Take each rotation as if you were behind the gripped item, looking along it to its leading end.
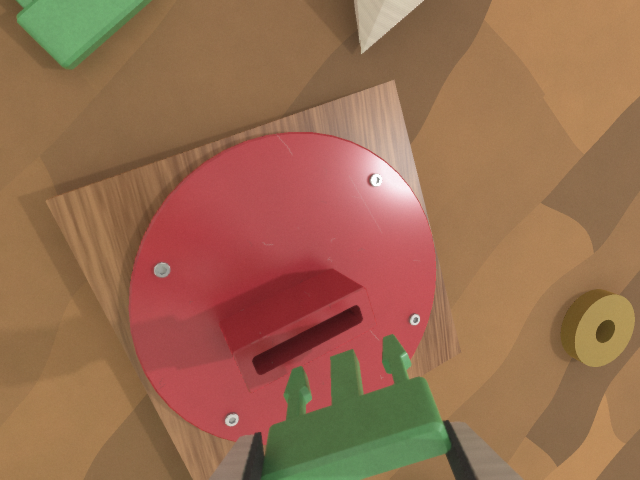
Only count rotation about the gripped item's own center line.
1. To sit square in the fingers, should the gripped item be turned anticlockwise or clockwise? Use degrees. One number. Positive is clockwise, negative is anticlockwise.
17
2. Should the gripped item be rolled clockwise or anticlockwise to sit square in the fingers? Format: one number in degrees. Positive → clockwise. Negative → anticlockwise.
17
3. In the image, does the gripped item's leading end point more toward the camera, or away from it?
away
